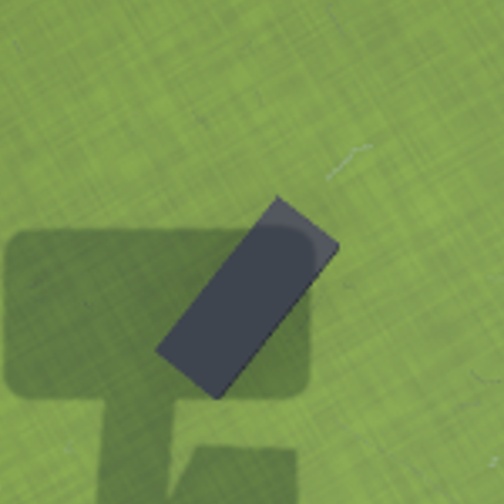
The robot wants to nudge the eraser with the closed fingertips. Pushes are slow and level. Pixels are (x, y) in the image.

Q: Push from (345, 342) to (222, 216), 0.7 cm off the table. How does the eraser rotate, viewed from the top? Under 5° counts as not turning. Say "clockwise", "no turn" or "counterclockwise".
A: counterclockwise
